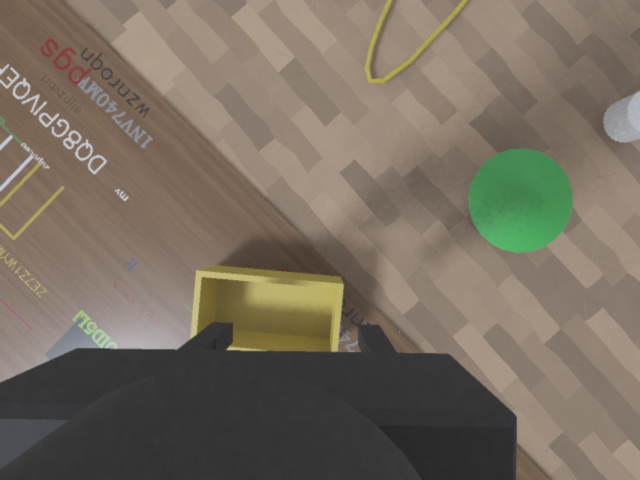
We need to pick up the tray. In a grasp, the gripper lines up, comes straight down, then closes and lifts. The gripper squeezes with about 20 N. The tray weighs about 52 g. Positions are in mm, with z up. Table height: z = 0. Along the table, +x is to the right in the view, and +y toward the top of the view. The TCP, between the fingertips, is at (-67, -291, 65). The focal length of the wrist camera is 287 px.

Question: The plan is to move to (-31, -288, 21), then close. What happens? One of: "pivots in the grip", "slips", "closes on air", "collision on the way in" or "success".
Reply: success

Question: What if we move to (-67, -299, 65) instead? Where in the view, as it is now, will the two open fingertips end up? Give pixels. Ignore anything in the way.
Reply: (233, 345) and (358, 347)

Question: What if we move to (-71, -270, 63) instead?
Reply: (227, 296) and (350, 298)
